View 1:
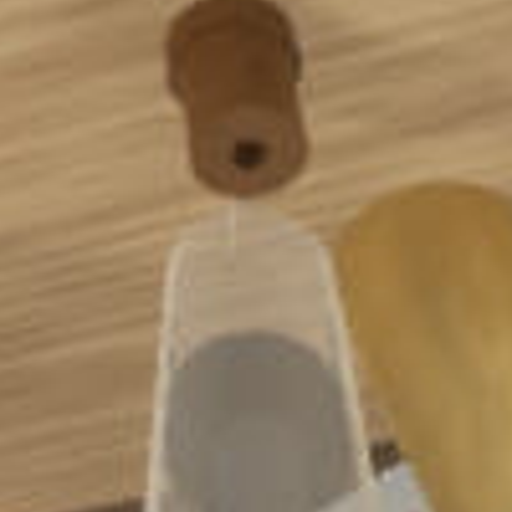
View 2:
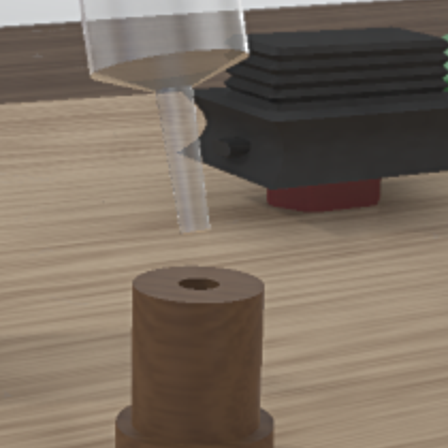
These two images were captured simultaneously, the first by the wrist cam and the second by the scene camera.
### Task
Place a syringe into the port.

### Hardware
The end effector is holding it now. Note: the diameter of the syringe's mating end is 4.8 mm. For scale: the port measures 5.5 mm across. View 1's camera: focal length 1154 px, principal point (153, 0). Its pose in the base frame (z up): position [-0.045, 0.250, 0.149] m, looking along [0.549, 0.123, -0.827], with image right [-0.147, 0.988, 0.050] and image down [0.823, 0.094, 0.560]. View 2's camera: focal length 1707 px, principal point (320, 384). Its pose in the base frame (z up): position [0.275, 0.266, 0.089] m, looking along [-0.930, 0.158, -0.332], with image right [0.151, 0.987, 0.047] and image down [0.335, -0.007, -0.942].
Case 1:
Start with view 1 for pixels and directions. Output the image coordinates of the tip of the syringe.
(245, 208)

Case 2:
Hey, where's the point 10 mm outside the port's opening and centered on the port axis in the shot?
(258, 204)

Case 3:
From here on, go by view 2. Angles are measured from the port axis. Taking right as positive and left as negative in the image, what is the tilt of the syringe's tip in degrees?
10°

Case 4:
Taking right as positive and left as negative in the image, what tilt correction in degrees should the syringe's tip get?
-10°

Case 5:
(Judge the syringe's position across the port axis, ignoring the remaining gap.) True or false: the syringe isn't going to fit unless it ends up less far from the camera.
False

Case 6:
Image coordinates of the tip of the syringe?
(195, 231)

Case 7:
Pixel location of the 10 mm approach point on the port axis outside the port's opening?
(200, 209)

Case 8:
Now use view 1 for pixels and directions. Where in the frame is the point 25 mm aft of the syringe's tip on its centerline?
(250, 300)

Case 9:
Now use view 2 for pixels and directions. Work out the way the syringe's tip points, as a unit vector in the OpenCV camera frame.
[0.15, 0.99, 0.05]

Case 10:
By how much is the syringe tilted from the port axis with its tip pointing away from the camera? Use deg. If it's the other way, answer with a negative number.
-17

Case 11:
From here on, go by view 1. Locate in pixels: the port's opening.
(249, 154)

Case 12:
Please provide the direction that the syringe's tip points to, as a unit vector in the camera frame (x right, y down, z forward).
[0.05, -0.26, 0.96]

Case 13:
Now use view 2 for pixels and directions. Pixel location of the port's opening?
(198, 283)

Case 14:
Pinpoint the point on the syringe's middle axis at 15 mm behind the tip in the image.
(177, 114)

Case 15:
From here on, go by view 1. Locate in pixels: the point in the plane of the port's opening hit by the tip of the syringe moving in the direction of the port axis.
(239, 170)

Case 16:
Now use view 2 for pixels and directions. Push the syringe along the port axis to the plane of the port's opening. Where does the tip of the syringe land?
(194, 290)

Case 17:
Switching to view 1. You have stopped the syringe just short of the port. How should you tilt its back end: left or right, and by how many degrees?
Right, 3°

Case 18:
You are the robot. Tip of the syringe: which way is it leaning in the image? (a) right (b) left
a
